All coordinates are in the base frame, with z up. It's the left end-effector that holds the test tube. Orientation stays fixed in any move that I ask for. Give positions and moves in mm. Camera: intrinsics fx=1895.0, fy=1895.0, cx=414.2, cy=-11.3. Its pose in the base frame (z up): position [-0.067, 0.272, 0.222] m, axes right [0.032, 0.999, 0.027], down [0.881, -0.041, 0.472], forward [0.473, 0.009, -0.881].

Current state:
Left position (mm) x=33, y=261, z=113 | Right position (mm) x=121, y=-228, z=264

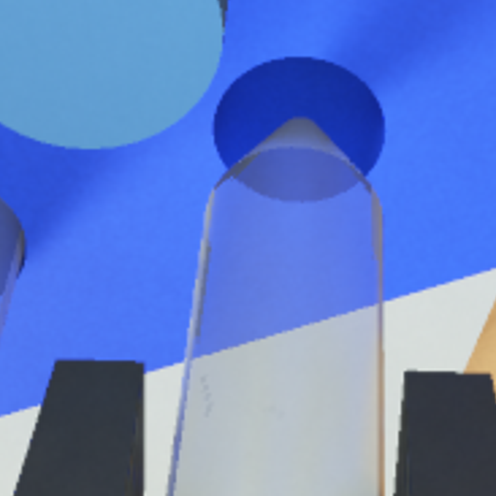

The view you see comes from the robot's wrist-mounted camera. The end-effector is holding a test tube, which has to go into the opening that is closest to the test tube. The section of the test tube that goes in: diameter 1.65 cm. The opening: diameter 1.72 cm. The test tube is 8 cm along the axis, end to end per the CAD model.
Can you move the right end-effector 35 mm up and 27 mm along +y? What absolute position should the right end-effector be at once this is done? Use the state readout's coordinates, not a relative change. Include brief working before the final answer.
Now at x=121, y=-228, z=264
Move by x=0, y=27, z=35
x: 121 + 0 = 121
y: -228 + 27 = -201
z: 264 + 35 = 299
=> x=121, y=-201, z=299

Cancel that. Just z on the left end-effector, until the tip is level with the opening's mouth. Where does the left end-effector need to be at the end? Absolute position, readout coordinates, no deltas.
x=33, y=261, z=112
